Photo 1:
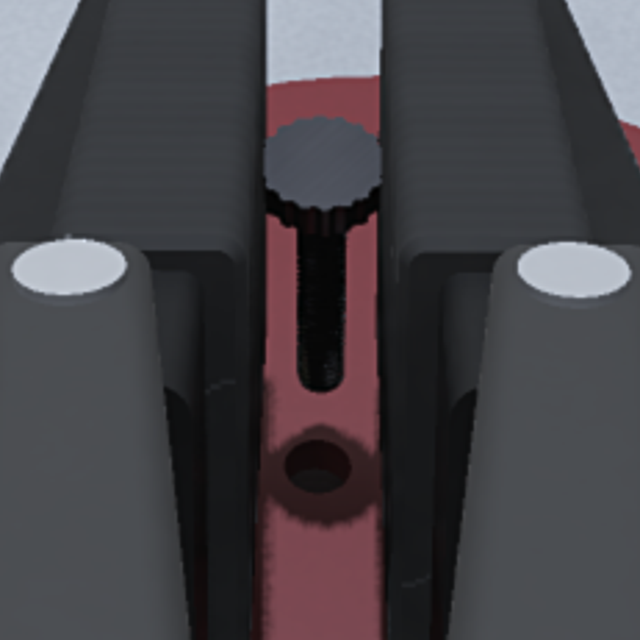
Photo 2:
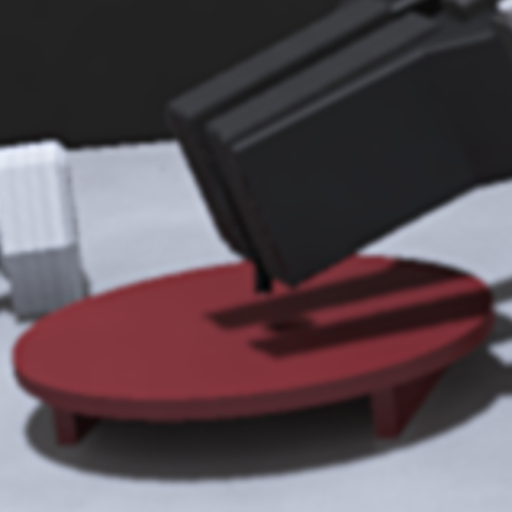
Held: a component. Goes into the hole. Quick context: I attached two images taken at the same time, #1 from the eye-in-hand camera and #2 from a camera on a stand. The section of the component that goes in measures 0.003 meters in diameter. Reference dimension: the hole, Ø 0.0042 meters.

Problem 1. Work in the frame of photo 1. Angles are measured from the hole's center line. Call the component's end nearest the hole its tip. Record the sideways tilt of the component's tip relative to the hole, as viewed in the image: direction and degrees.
Right, 2°
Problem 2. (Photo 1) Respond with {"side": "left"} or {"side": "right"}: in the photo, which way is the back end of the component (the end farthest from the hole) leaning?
{"side": "left"}
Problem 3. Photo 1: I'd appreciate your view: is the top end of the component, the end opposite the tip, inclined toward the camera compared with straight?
Yes
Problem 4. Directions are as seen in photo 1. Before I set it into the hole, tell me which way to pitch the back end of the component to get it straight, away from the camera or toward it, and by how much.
Away from the camera by 4°
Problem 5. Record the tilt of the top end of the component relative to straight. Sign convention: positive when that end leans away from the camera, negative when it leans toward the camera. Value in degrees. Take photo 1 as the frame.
-4°
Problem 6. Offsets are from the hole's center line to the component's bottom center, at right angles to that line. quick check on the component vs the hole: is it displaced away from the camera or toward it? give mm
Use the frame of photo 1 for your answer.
away from the camera, 2.4 mm
